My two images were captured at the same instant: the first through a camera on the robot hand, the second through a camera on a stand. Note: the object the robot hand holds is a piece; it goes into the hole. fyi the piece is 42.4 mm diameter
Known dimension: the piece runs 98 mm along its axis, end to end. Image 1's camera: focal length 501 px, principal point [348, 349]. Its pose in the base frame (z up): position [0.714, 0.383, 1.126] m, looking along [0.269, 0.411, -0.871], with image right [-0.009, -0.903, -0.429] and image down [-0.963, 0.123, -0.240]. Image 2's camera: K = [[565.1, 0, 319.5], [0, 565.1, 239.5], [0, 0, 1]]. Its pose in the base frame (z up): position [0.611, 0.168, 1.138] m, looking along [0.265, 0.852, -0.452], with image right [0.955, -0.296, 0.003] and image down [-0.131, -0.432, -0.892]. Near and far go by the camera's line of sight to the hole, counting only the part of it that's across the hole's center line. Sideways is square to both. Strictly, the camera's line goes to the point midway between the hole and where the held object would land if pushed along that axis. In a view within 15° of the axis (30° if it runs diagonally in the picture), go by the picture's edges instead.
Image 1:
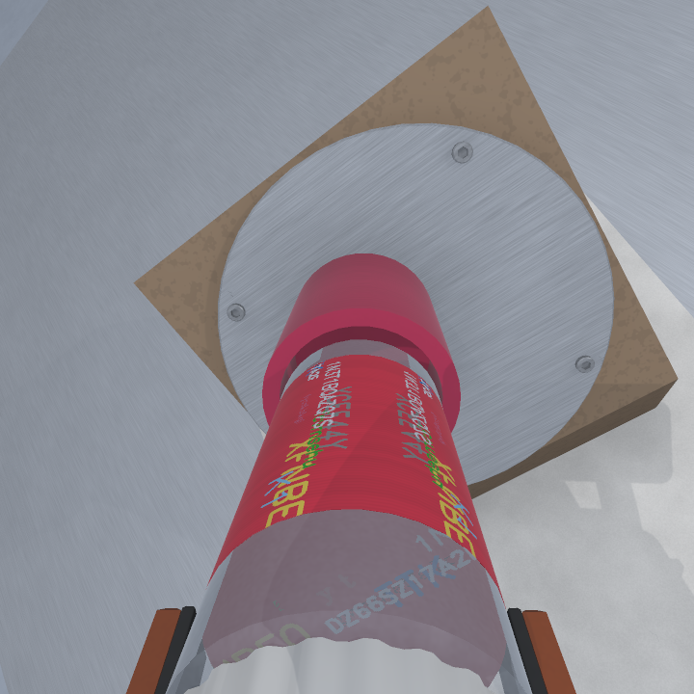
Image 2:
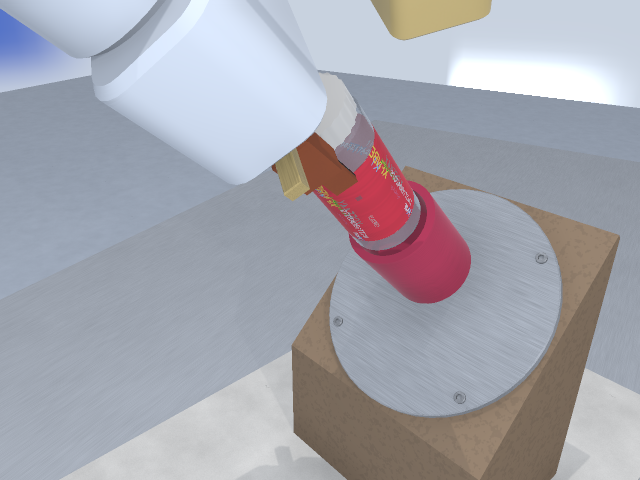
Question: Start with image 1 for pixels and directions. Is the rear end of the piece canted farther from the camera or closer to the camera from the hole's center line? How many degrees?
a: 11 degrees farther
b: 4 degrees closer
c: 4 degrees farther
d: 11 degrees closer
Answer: b
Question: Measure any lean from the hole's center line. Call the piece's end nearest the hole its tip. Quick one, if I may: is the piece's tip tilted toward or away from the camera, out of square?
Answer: Away
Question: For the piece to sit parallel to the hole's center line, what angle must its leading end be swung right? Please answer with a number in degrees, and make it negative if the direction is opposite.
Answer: 0
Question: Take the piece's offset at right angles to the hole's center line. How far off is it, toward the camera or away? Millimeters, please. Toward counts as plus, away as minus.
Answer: -1 mm
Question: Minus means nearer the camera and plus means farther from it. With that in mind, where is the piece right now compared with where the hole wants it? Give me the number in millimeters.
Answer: +1 mm
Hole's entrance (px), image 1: [360, 402]
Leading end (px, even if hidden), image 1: [360, 412]
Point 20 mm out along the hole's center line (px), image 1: [359, 443]
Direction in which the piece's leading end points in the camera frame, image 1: [0.04, -0.33, 0.94]
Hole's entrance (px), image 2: [390, 220]
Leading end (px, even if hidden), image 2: [386, 218]
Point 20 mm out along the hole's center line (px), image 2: [374, 203]
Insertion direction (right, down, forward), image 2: [0.51, 0.44, 0.74]
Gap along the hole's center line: 3 mm
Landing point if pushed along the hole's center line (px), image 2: [388, 221]
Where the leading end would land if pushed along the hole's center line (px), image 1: [360, 405]
